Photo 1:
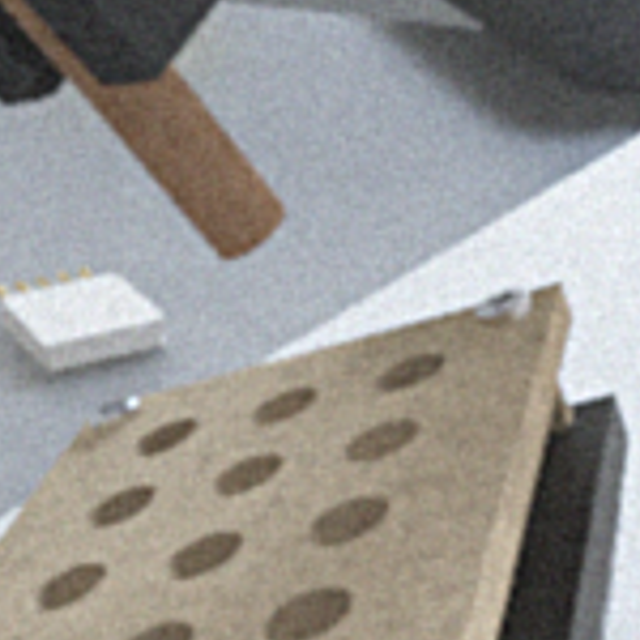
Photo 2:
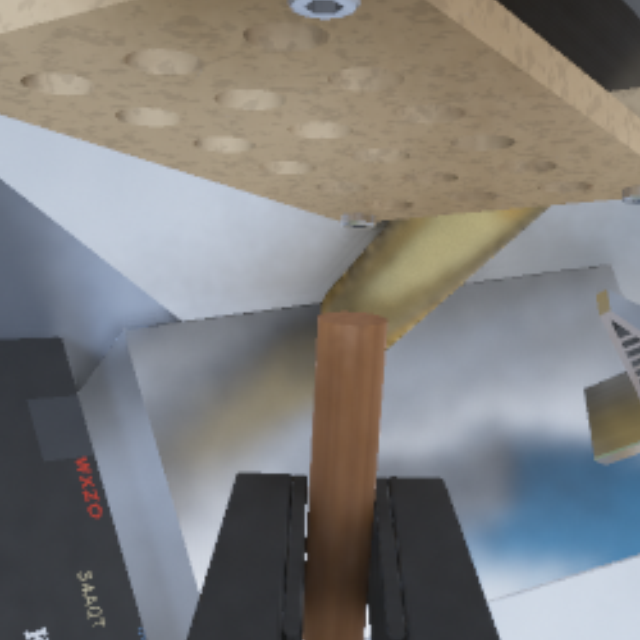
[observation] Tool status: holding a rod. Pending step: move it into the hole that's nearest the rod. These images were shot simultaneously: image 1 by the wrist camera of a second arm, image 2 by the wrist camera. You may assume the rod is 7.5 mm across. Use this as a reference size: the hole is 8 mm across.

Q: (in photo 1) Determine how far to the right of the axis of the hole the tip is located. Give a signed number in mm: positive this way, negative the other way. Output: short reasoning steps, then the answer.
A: Tip at (252, 231), hole at (381, 440)
Gap along the axis ≈ 24.2 mm
Pushed straight in, it lands at (353, 460)
Its miss has a component of 33.0 px to the left
Scale that way ≈ 10.42 px/mm
Offset = 33.0 / 10.42 = 3.2 mm
So: -3.2

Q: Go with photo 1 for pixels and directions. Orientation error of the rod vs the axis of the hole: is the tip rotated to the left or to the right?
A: Right

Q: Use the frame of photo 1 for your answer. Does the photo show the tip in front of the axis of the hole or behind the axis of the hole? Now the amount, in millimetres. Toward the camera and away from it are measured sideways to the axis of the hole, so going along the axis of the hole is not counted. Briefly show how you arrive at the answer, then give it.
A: Photo 1: tip at (252, 231), hole at (381, 440)
Photo 2: tip at (352, 318), hole at (365, 79)
Let g be the gap along the axis, d the offset away from photo 1's camera, and s the offset to the right in photo 1
s ≈ -3.2 mm
In photo 1 it looks 21.6 mm out along the axis: 0.92 g + 0.39 d = 21.6
In photo 2 it looks -0.6 mm across the axis (right is positive): -0.8 d + 0.6 s = -0.6
Solving: g = 24.2 mm, d = -1.6 mm
So: In front, 1.6 mm

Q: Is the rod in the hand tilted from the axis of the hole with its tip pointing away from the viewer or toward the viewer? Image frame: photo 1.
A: Away
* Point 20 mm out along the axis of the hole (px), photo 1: (300, 254)
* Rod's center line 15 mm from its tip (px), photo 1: (145, 100)
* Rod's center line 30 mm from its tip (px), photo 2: (336, 573)
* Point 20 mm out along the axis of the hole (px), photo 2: (359, 275)
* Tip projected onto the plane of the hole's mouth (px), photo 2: (359, 89)
